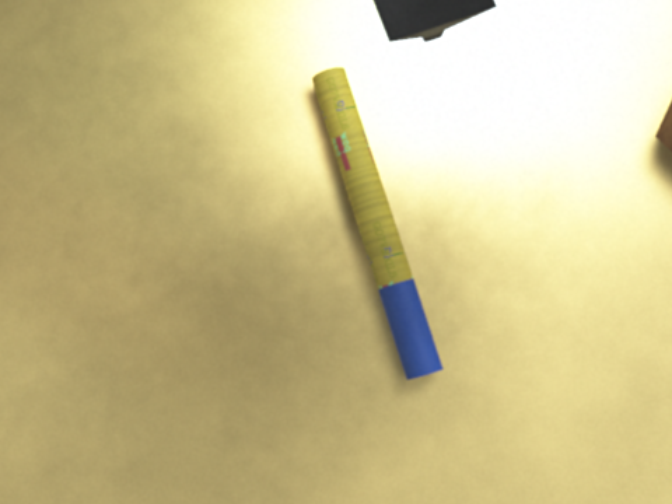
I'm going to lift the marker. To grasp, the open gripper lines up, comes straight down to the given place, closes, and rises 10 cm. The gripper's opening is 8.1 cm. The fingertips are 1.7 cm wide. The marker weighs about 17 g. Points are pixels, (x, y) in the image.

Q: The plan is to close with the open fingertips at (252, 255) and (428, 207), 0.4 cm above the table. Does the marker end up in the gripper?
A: Yes
